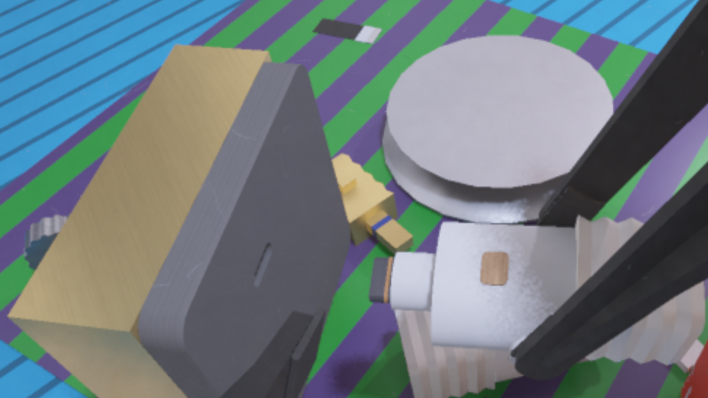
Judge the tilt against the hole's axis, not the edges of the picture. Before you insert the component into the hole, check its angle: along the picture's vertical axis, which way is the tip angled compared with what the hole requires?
Down

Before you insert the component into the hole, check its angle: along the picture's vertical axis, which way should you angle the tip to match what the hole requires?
Up

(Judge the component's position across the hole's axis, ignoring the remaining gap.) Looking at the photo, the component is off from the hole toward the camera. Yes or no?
Yes

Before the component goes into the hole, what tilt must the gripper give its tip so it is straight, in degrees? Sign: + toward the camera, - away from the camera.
-2°

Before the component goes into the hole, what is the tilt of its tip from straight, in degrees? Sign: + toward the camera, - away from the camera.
+2°

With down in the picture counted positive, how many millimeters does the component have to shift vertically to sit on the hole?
-1 mm

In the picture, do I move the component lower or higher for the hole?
Move it higher in the picture.
